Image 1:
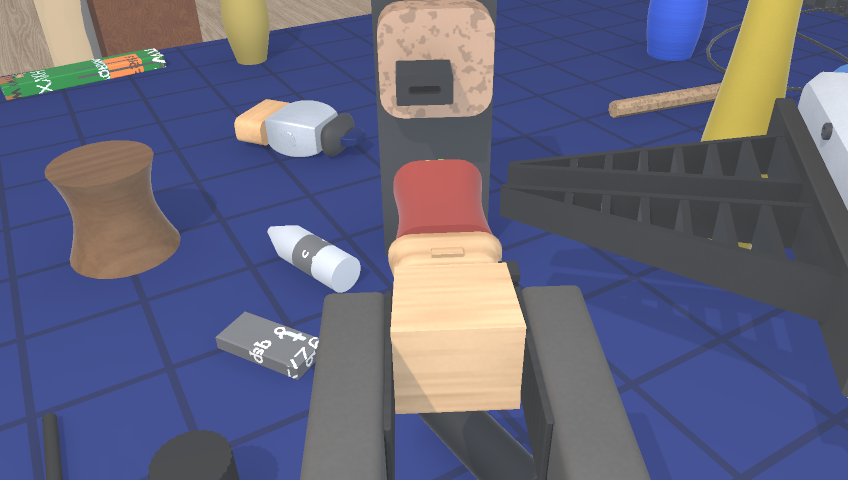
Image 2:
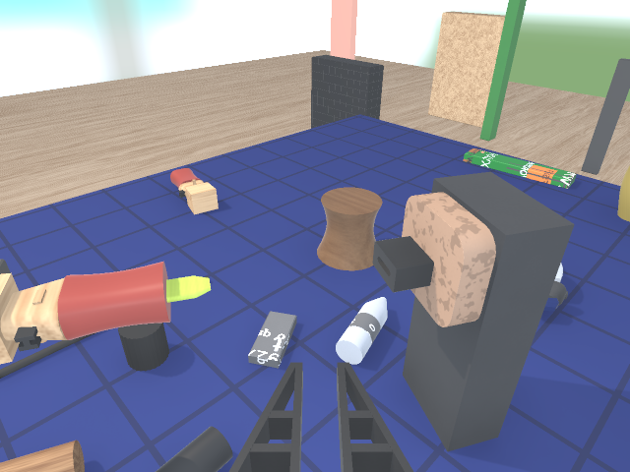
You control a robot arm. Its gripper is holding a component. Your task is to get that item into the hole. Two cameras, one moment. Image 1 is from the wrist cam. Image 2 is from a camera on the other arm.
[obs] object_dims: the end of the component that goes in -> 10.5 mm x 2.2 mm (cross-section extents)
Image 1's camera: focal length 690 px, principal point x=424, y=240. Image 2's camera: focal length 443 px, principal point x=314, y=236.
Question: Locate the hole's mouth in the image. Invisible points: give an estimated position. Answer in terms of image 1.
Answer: x=424, y=90
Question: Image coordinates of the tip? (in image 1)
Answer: x=434, y=161
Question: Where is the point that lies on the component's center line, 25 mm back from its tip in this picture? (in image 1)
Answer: x=440, y=213
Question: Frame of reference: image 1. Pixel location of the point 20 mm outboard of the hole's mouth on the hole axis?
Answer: x=427, y=114
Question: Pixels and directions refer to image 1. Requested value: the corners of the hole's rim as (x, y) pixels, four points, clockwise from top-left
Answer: x=408, y=86, x=441, y=85, x=441, y=93, x=408, y=94
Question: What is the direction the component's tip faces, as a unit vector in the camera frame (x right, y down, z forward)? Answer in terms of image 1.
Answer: [-0.04, -0.55, 0.83]
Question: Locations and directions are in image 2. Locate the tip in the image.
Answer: x=210, y=284
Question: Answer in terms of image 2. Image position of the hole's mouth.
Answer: x=383, y=266
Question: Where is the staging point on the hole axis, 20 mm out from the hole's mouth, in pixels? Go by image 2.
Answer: x=331, y=274
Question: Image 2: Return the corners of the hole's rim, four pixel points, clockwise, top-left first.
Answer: x=378, y=254, x=390, y=271, x=389, y=277, x=377, y=261
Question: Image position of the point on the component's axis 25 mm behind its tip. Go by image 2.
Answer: x=127, y=297
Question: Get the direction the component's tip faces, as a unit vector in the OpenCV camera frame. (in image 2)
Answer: [0.96, -0.14, 0.24]
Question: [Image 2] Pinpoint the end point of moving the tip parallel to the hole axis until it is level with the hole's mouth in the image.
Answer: x=385, y=255
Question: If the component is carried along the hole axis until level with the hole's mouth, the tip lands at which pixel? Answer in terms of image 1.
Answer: x=425, y=76
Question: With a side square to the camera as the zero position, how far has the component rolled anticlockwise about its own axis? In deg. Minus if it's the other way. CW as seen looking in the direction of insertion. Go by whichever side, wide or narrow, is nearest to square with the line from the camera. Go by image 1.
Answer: -5
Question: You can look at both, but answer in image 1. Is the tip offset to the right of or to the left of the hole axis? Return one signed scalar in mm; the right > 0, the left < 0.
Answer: 1
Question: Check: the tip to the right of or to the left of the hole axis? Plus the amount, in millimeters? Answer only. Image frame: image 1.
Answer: 1 mm right
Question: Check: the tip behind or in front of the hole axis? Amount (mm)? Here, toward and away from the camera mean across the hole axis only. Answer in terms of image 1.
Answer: 5 mm in front
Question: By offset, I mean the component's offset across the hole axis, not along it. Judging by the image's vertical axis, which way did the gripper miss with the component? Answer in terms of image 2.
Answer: Up
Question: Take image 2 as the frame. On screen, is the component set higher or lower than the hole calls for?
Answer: higher
